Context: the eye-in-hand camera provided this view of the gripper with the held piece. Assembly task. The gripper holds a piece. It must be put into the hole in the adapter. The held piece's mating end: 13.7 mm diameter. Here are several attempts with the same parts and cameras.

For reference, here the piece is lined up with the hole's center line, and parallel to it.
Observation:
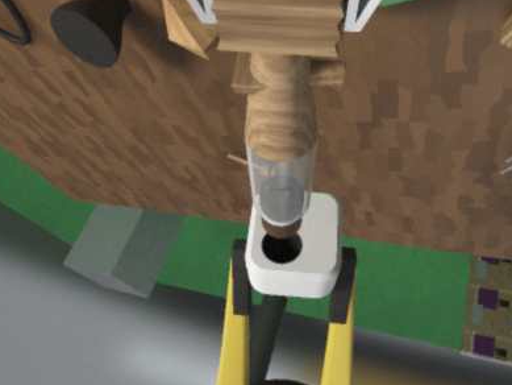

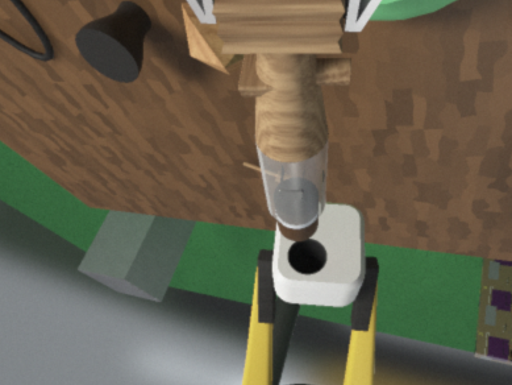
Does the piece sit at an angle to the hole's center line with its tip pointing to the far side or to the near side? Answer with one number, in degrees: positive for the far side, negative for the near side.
0
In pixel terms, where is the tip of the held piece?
(298, 224)

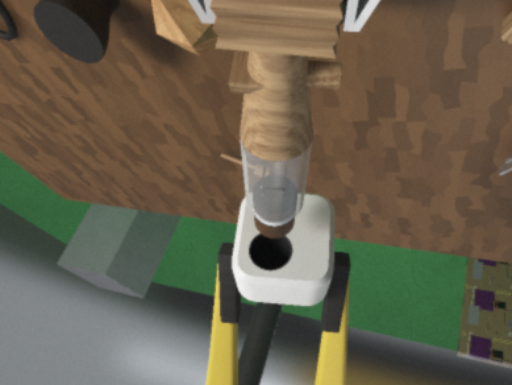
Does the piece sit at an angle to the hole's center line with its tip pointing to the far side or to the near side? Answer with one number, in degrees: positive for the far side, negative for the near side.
0
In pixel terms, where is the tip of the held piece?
(274, 221)
